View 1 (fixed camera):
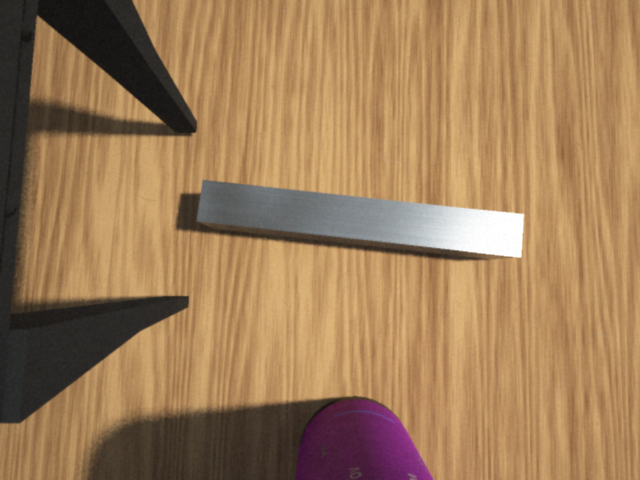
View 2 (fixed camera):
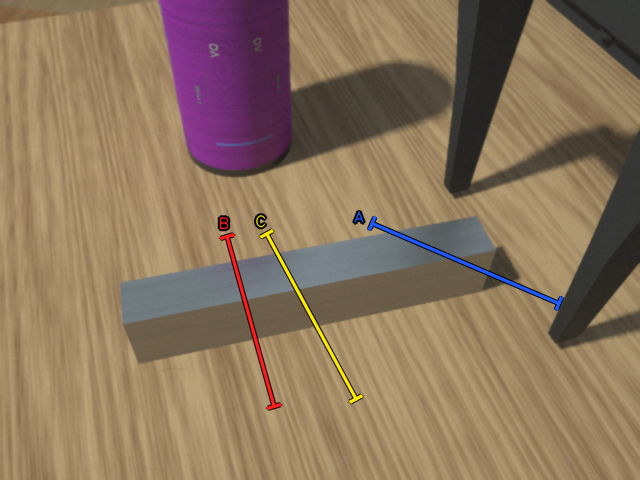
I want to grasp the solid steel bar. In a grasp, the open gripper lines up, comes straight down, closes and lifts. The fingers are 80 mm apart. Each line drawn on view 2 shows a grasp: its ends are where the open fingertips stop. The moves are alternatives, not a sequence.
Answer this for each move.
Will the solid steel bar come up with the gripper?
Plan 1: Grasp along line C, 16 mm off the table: Yes.
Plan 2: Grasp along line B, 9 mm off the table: Yes.
